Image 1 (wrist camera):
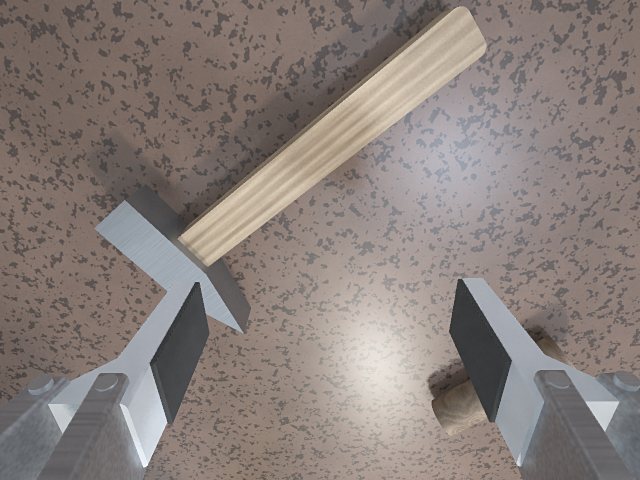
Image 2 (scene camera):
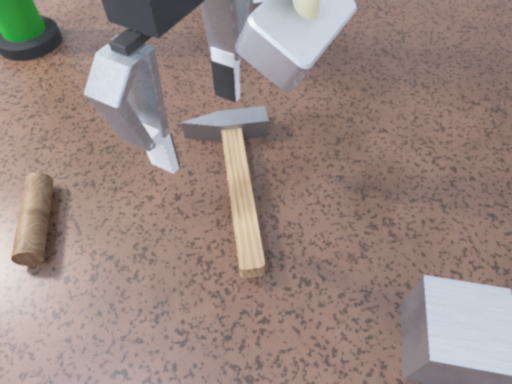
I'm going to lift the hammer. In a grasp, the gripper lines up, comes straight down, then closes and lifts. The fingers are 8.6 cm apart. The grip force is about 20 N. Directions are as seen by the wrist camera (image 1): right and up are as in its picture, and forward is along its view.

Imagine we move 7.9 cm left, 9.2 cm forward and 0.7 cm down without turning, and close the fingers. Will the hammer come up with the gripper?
Yes

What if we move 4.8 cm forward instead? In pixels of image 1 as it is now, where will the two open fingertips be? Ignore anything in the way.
[236, 290] and [416, 287]

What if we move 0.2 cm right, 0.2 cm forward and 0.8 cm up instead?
[211, 285] and [455, 282]
